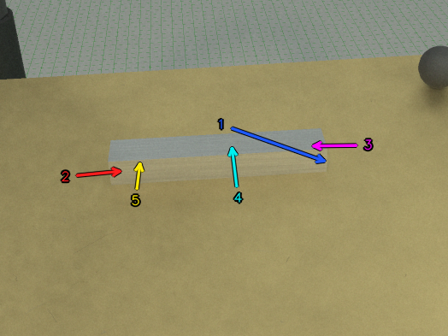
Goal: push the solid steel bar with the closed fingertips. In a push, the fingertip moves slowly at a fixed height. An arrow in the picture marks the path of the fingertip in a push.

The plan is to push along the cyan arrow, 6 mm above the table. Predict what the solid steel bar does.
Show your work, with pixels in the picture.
The push goes from (236, 186) to (232, 148).
In the picture, it goes mostly up.
The center of mass is at (218, 156). Projected to the push's height, it's at (218, 161).
The push's line passes right of the center of mass.
Pushing up, right of the center of mass, turns it counterclockwise.
Answer: It slides, and turns counterclockwise by about 30° (seen from above).
